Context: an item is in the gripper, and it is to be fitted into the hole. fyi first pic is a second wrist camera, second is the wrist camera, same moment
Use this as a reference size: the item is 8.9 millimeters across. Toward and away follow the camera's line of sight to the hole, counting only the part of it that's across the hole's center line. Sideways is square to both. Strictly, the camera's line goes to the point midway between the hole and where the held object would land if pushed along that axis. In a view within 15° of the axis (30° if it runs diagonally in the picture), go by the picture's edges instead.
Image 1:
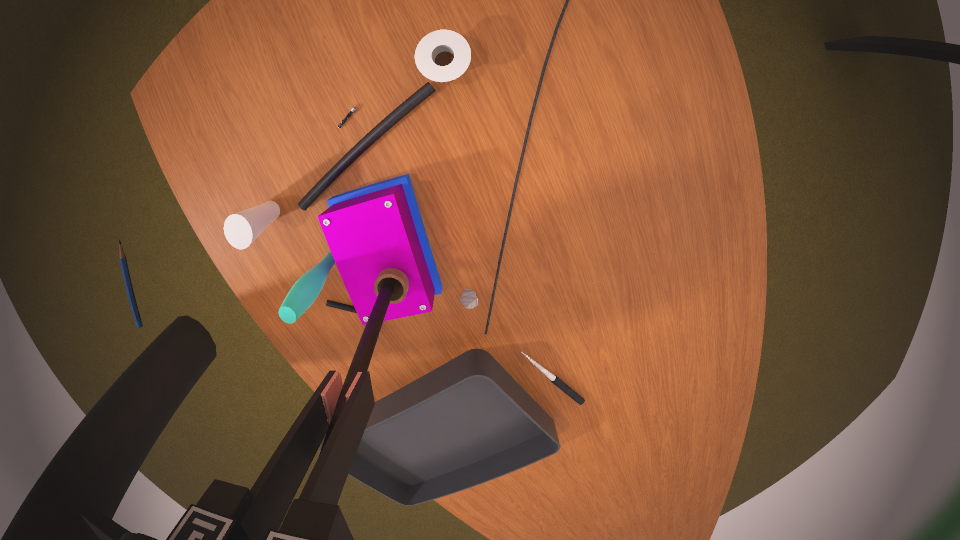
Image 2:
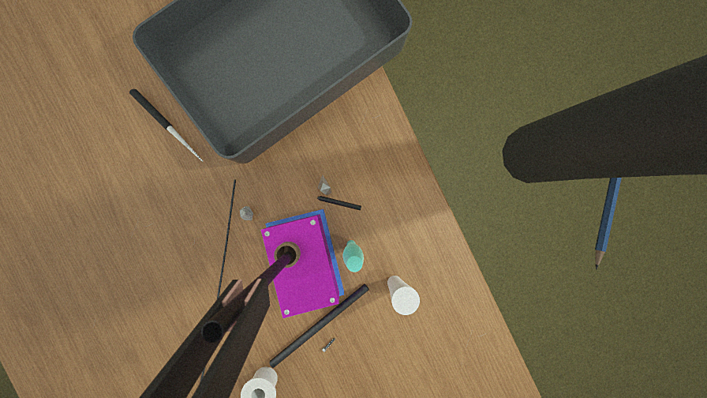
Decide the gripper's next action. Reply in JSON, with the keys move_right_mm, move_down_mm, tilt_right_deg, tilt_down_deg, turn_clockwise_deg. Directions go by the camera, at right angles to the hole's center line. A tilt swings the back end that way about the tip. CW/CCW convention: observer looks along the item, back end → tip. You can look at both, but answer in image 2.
{"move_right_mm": -1.7, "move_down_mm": -0.8, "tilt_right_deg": 0, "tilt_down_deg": 0, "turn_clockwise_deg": 0}
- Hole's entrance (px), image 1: [390, 289]
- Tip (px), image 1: [387, 288]
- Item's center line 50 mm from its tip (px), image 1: [372, 330]
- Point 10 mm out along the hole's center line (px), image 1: [387, 296]
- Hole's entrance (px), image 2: [286, 255]
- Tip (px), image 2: [288, 256]
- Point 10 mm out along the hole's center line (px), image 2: [284, 257]
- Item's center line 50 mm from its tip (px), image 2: [273, 270]
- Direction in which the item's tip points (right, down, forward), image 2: [-0.04, 0.01, 1.00]
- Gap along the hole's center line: 0.2 mm
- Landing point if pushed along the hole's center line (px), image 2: [288, 256]
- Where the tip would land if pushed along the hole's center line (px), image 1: [387, 288]
